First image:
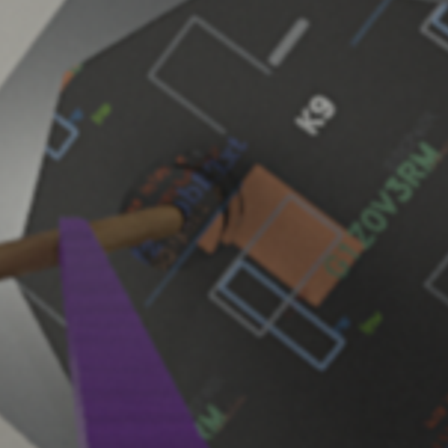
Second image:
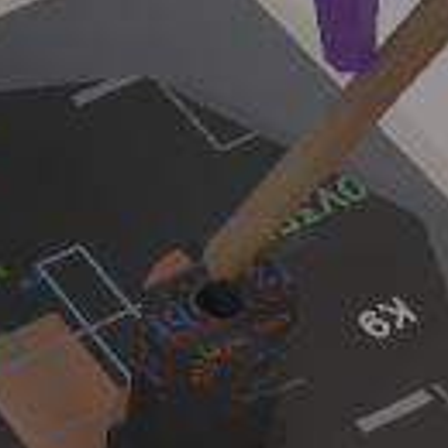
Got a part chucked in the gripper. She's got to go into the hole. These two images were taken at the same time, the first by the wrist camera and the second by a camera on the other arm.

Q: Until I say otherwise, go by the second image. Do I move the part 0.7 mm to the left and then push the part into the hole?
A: Not yet. That move goes the wrong way. Swing the part's tail end 21° to the left, pivoting on its tip. Move the part 0.7 mm to the right. Then push it straight in.
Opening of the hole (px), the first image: (170, 219)
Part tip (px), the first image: (168, 220)
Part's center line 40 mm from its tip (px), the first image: (34, 253)
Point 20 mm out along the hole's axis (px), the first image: (156, 229)
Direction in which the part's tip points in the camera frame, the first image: [0.59, -0.01, 0.80]
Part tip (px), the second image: (222, 259)
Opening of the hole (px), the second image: (221, 299)
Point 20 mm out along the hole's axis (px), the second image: (241, 185)
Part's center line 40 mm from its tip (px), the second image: (406, 52)
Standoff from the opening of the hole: 7.4 mm
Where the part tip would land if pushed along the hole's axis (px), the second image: (214, 300)
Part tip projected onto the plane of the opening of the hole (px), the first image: (173, 216)
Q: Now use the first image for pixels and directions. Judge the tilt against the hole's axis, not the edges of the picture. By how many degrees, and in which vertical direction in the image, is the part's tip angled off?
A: 3° up
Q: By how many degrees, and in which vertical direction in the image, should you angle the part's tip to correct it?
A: 3° down
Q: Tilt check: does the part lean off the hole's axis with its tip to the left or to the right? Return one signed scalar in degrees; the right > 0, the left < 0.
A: 21
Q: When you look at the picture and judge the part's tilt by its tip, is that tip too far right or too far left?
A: The tip is too far right.
